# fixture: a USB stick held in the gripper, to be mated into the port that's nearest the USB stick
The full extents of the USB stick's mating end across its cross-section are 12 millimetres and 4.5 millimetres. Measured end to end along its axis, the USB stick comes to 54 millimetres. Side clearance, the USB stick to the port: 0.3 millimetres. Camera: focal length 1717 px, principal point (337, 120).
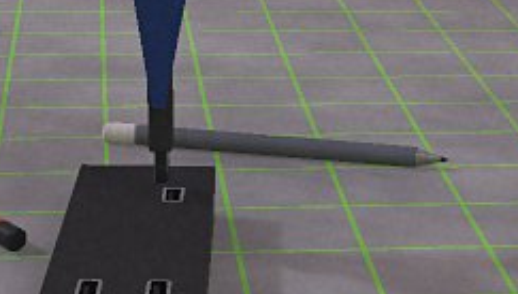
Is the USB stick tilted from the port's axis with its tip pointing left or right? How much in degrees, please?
1 degree right
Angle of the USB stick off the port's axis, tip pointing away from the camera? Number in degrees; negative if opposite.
-2
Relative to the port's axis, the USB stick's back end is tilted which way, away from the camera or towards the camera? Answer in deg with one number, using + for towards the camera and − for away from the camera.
-2
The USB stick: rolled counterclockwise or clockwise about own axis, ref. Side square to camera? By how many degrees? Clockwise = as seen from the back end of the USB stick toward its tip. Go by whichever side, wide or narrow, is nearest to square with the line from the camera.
Unclear from this view: somewhere between 20 degrees clockwise and 9 degrees counterclockwise. A closer look or another angle would help.
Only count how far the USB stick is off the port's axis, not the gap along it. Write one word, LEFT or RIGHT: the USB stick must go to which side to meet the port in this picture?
RIGHT
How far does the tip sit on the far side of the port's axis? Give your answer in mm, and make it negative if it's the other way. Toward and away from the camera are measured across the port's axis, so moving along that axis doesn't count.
0
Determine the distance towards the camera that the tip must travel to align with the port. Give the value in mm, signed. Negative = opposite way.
0
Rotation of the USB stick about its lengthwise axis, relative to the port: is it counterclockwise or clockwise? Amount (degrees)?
Unclear from this view: probably between 25 degrees clockwise and 4 degrees counterclockwise. A closer look or another angle would help.
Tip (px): (162, 178)
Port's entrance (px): (173, 194)
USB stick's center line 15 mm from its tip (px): (161, 137)
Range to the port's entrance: 60.0 cm
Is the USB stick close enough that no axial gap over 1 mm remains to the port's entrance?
No
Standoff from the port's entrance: 6 mm
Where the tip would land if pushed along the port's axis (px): (162, 194)
